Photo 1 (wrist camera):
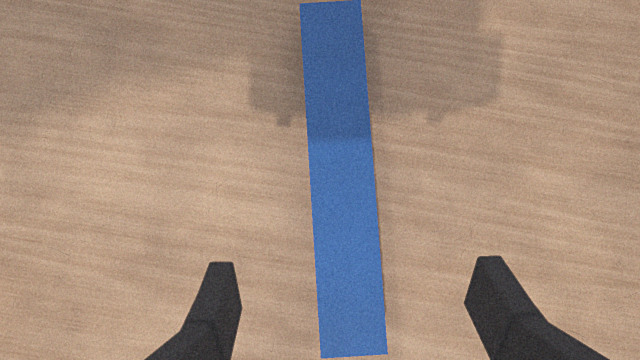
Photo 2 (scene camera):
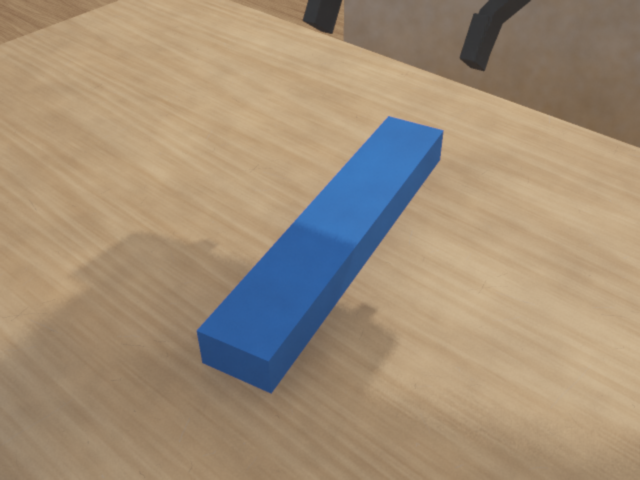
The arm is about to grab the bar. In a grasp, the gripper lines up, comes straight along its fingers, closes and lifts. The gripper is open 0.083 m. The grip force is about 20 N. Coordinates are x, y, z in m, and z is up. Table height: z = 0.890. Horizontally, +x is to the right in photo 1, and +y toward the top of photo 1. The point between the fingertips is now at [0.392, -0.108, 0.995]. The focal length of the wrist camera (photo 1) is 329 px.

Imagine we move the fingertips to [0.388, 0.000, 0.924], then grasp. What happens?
The fingers miss it, and close on air.

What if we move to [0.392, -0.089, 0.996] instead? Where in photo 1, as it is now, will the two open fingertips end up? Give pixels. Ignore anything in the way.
[238, 232] and [469, 227]

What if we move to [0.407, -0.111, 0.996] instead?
[281, 295] and [514, 290]

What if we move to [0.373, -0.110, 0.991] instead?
[190, 289] and [414, 284]

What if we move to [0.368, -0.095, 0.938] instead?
[220, 236] and [376, 233]

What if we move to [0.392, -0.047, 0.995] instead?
[241, 119] and [463, 115]

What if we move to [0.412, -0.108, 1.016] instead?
[289, 303] and [571, 297]

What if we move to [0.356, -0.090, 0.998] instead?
[134, 236] and [369, 231]
